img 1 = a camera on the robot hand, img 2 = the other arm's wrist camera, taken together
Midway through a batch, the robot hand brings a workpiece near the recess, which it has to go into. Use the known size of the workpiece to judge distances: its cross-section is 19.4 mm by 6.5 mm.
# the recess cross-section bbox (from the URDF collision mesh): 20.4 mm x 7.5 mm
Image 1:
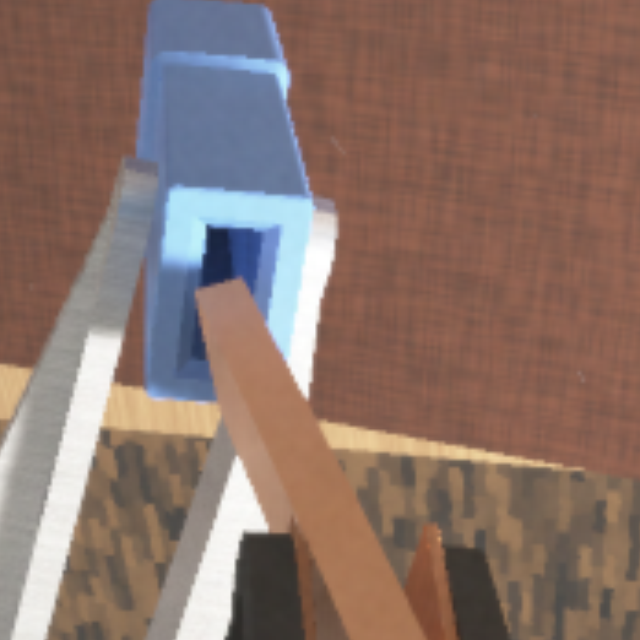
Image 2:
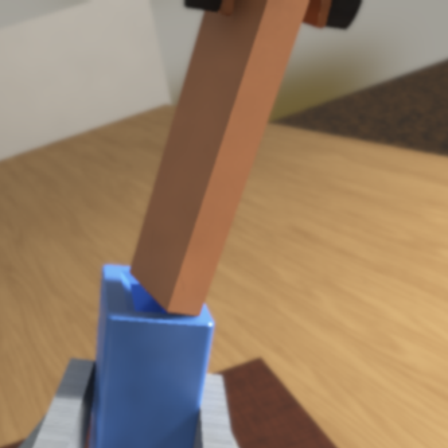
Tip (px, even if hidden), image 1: (229, 343)
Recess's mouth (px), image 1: (226, 303)
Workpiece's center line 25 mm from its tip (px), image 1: (278, 448)
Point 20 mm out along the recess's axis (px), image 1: (235, 382)
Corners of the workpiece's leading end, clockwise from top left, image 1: (197, 291), (237, 280), (259, 393), (221, 404)
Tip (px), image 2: (161, 295)
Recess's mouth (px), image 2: (153, 291)
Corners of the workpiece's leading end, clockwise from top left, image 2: (131, 275), (156, 280), (194, 317), (167, 313)
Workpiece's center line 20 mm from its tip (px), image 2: (195, 187)
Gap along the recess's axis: 1.0 mm
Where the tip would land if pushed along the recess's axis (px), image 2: (161, 300)
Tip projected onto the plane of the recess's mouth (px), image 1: (229, 339)

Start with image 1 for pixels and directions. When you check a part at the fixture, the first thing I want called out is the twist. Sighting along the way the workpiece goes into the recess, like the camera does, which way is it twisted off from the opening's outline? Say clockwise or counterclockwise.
counterclockwise

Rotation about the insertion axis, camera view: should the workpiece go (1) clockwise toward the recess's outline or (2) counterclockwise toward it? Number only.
1

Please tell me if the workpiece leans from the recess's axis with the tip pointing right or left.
Left

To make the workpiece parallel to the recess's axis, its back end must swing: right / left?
Left

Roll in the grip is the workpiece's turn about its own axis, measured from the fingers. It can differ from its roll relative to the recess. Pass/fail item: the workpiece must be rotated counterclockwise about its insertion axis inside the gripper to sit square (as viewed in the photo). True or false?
False

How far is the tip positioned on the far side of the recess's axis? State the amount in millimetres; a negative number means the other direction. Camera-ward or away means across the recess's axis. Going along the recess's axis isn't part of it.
+5.6

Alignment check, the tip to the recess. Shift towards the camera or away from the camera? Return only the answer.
Towards
